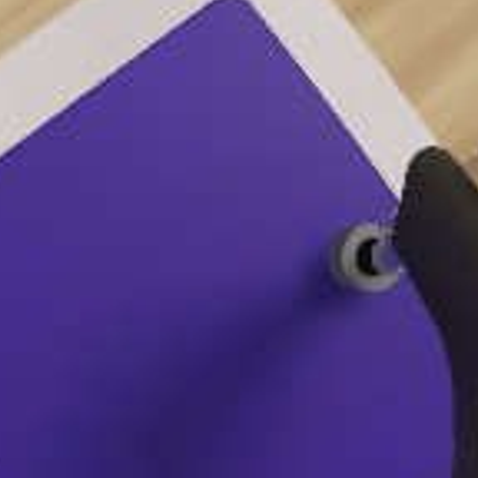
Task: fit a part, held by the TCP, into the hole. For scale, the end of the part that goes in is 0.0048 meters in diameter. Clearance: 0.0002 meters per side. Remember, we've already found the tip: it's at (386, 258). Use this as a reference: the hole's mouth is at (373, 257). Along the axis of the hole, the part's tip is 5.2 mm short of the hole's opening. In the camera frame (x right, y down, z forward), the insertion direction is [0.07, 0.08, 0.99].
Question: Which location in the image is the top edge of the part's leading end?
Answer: (385, 240)
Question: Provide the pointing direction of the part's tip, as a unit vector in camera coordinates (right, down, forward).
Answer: [0.04, 0.28, 0.96]
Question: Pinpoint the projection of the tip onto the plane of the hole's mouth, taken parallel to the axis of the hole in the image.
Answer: (373, 258)
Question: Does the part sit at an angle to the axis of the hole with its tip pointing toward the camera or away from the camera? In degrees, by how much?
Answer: Hard to tell from this view: probably between 32° toward and 27° away. A closer look or another angle would help.
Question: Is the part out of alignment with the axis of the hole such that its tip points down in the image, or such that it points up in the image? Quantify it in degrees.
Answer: Can't tell exactly from this view: probably between 26° up and 28° down. I'd look again from closer, or from another side.
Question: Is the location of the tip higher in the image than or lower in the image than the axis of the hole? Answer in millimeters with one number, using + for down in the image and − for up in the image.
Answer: 0
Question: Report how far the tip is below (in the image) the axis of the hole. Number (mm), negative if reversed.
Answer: 0
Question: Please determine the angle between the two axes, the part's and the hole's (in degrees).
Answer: 12°
